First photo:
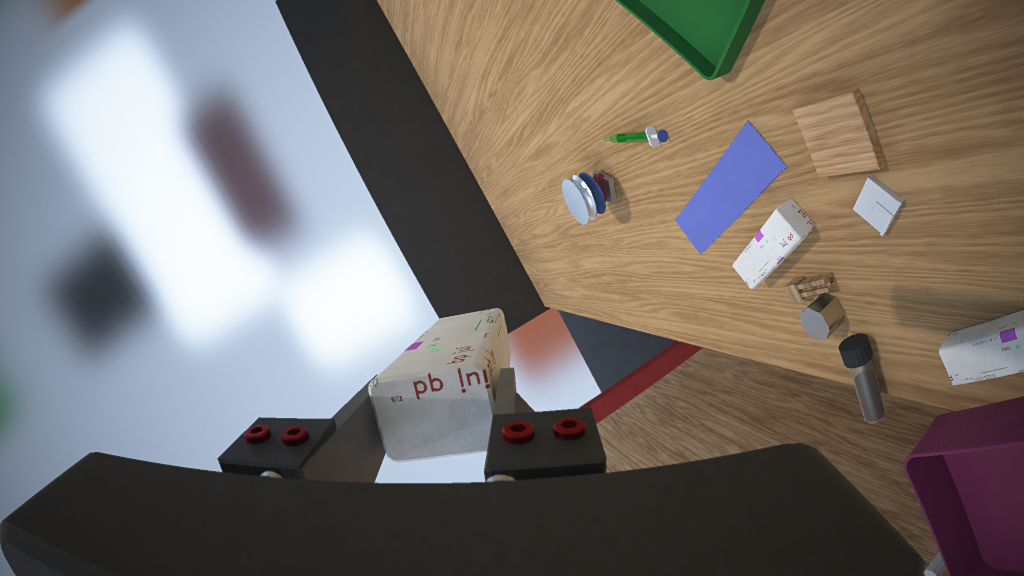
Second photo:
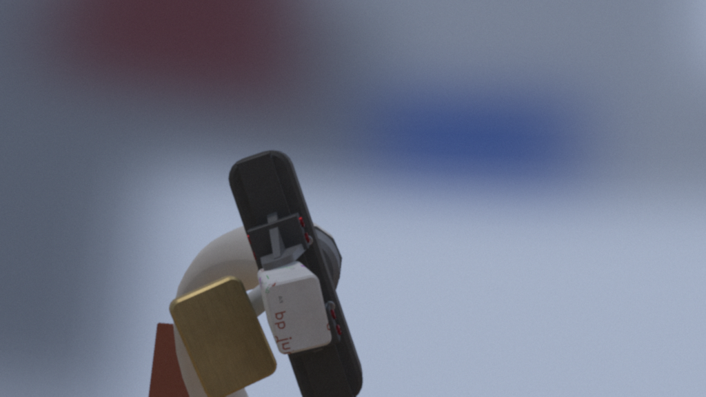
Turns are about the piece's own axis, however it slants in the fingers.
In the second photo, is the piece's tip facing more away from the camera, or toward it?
Toward

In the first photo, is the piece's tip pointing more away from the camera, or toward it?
Away

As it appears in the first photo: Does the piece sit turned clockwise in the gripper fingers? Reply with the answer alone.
No
